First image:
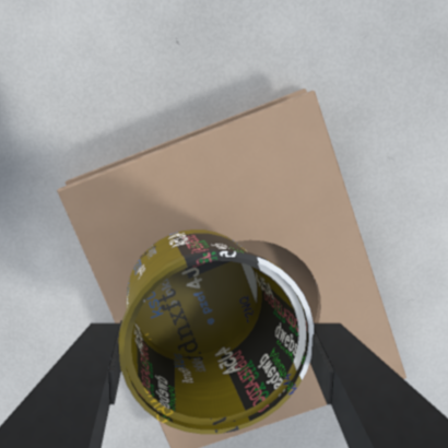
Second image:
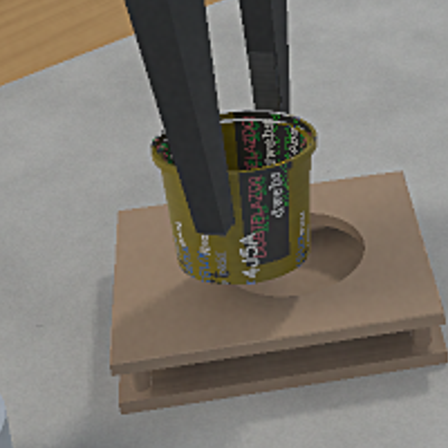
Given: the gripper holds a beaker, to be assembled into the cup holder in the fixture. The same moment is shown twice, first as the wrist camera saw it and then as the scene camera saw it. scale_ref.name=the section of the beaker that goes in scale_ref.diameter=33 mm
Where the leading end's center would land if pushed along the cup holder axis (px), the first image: (193, 282)
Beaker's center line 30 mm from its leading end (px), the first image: (217, 345)
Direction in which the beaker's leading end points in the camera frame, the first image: [-0.14, -0.28, 0.95]
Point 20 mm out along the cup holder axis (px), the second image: (284, 188)
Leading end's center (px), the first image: (194, 294)
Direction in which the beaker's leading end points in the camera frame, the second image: [0.02, 0.92, 0.40]
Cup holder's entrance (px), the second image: (293, 252)
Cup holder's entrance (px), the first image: (249, 309)
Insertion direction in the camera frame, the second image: [0.06, 0.85, 0.52]
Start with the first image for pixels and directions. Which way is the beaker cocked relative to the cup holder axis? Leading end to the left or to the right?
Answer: Left
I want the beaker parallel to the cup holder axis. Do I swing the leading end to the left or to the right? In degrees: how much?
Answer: Right, 8°
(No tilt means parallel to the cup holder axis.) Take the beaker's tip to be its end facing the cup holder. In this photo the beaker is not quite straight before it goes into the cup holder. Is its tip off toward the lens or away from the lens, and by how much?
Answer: Toward the lens, 2°
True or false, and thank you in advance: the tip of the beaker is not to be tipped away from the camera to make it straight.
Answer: False
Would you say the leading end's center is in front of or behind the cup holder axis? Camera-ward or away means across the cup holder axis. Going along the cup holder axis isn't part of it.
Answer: In front
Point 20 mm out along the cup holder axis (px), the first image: (257, 339)
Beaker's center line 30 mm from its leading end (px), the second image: (234, 142)
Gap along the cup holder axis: 9.8 mm
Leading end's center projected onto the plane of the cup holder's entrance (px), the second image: (249, 284)
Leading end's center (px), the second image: (244, 252)
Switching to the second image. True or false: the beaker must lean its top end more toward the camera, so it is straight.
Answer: True
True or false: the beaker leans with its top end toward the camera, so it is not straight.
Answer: False
